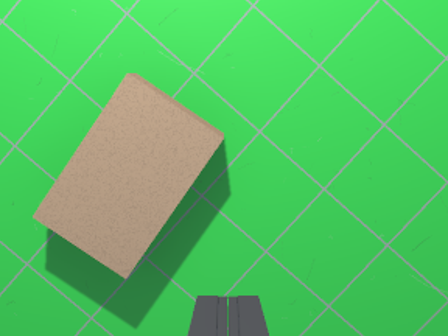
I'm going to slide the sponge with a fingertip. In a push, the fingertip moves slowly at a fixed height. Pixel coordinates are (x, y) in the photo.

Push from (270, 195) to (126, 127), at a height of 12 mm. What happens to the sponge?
It slides, and turns counterclockwise by about 45° (seen from above).
